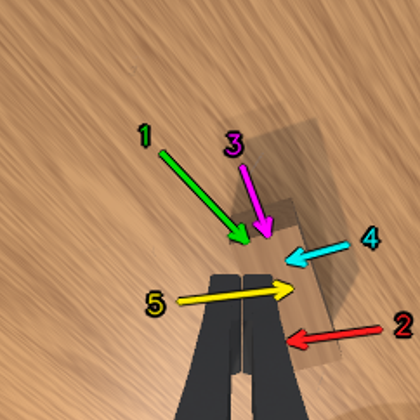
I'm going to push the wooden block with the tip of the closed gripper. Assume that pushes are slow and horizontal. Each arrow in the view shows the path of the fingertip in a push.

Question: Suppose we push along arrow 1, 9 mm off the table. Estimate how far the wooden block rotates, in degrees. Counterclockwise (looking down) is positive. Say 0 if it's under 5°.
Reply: 0
